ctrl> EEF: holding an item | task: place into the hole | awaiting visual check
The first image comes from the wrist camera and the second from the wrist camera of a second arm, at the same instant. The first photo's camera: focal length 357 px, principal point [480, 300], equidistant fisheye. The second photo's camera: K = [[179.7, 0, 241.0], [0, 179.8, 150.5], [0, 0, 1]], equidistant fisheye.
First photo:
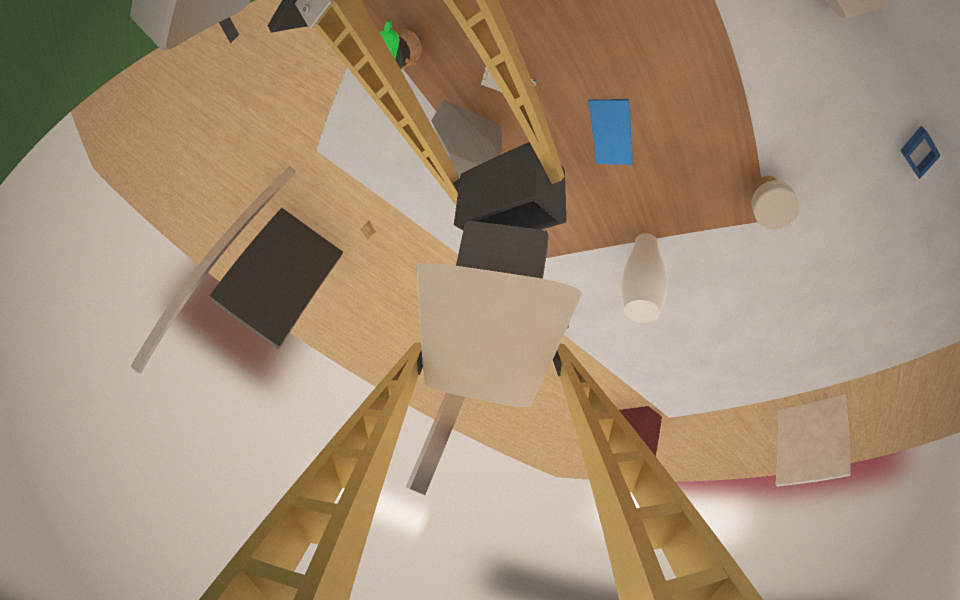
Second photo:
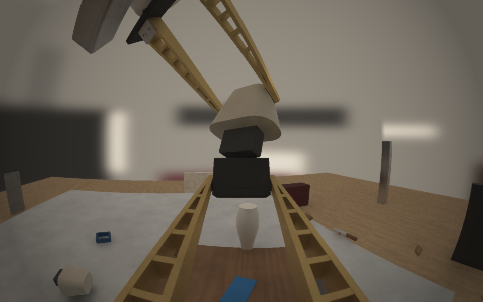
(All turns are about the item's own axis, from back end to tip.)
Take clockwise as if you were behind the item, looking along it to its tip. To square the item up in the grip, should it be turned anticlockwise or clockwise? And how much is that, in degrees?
clockwise, 8.8 degrees
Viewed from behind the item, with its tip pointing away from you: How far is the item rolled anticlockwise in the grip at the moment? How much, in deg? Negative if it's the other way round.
8.8
